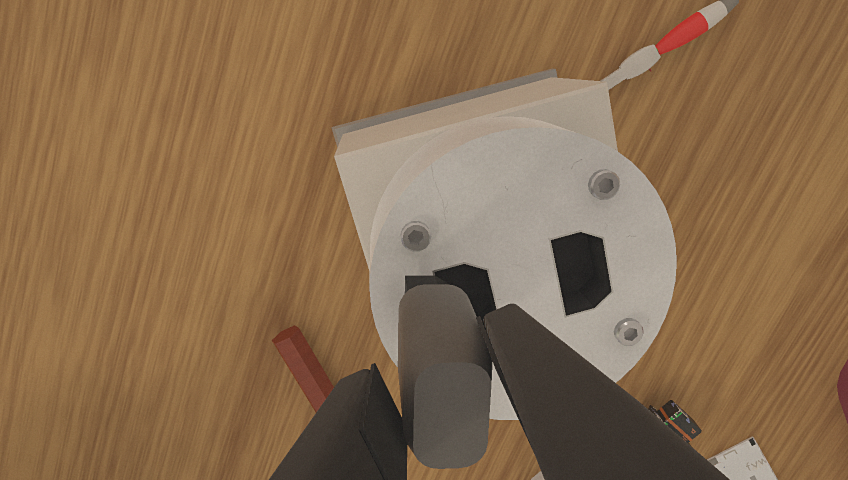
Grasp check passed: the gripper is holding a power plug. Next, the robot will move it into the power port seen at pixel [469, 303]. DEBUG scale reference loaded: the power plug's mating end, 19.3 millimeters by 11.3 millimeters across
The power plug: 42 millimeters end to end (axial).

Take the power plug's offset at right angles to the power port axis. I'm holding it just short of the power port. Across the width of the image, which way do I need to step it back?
To the right.
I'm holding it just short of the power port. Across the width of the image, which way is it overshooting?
To the left.
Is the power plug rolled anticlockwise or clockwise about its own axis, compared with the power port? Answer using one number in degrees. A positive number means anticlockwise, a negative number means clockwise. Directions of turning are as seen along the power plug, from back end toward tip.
-15.9
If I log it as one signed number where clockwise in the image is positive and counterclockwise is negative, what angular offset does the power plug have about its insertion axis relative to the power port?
15.9°
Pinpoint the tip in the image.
(428, 313)
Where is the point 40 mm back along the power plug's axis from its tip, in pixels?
(450, 411)
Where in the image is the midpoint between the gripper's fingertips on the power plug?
(441, 374)
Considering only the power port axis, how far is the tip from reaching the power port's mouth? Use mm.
2.8 mm
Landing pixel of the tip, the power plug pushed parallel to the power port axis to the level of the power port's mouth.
(427, 309)
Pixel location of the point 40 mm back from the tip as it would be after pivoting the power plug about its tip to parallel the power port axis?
(450, 410)
